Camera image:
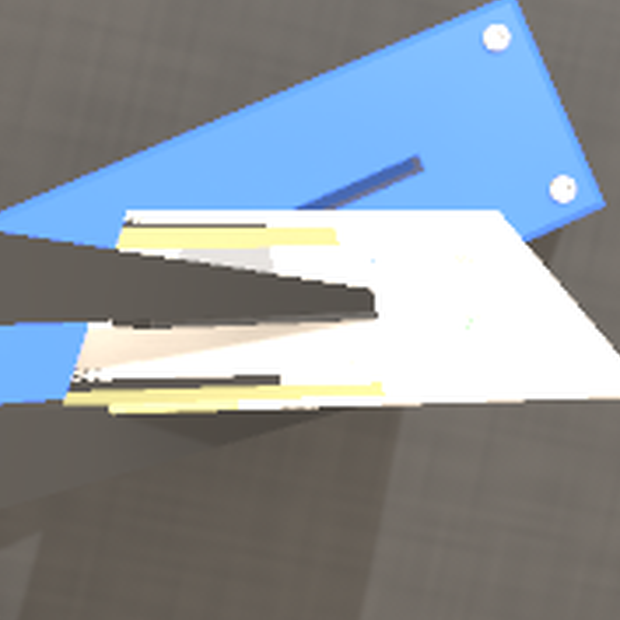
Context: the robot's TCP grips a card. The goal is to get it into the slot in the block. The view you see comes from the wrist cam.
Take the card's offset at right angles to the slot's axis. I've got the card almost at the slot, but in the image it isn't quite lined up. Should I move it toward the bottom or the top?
bottom

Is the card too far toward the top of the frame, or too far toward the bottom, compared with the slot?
Too far toward the top

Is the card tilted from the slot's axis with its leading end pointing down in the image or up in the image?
up

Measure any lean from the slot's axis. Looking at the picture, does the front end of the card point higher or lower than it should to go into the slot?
higher

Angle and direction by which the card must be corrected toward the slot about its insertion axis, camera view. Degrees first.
24° counterclockwise

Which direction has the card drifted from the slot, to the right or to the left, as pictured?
It has drifted to the right.

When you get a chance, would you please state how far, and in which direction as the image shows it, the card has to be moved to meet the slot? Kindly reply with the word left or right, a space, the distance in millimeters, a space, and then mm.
left 9.7 mm
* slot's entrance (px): (255, 235)
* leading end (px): (317, 212)
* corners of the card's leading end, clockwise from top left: (138, 210), (487, 209), (487, 215), (138, 216)
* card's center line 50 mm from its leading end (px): (340, 300)
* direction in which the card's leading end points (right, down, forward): [-0.23, -0.17, 0.96]

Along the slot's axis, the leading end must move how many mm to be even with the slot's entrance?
Unclear when looking along the axis: about 0 to 16 mm. A look from the side would settle it.
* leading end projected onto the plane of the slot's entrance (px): (319, 209)
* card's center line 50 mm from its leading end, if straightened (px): (307, 230)
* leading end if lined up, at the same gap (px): (251, 240)
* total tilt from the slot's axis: 10°
